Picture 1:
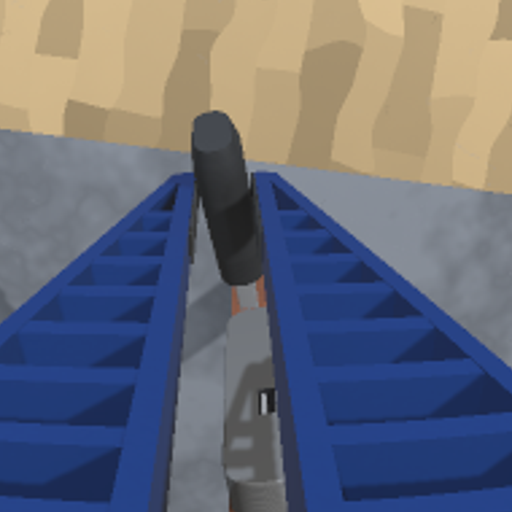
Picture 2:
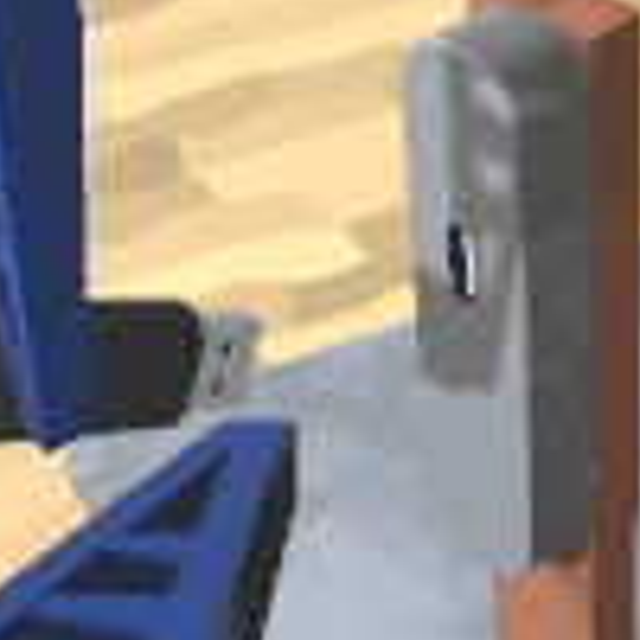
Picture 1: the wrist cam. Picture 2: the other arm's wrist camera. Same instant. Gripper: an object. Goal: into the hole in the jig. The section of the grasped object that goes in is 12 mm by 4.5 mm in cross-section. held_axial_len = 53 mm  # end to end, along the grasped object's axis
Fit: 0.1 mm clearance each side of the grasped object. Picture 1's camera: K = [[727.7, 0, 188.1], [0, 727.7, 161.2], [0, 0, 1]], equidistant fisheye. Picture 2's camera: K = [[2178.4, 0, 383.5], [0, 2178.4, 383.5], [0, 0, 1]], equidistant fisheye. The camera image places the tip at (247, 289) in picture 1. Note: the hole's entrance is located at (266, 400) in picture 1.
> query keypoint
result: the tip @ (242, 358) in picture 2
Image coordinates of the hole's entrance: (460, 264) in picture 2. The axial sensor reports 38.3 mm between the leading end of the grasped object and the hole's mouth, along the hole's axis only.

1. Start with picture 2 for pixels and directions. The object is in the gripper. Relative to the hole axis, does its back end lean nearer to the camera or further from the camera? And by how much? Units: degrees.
19° nearer
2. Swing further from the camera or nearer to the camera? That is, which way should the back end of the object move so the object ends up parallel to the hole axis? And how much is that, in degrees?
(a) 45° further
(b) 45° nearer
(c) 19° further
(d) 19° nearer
c
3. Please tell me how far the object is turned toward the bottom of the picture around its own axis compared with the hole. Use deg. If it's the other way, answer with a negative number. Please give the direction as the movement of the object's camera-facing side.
-1
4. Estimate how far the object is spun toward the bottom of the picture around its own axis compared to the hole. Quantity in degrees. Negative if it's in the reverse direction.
-1
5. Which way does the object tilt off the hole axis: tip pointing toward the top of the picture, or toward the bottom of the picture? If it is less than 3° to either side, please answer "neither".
down
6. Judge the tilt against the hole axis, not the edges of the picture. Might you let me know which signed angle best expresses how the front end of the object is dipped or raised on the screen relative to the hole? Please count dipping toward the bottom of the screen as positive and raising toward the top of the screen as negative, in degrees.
+19°
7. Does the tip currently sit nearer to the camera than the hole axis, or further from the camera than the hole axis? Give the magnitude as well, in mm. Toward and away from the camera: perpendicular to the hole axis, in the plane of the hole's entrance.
3.8 mm nearer
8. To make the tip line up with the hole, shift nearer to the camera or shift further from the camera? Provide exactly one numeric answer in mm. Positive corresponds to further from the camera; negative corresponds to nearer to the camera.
3.8
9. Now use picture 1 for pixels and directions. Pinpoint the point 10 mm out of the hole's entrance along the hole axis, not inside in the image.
(262, 371)
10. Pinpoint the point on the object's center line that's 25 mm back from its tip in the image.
(232, 223)
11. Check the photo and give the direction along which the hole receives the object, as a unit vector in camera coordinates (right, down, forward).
[0.18, 0.95, 0.27]
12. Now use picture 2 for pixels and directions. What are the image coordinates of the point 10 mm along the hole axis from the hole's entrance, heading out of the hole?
(407, 296)
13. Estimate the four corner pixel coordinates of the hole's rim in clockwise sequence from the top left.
(447, 221), (471, 234), (474, 307), (450, 293)
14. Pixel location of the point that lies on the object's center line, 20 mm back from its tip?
(122, 365)
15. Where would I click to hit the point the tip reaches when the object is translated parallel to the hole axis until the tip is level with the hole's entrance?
(459, 231)
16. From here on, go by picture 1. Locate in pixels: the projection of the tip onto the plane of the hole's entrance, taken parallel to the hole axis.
(267, 412)
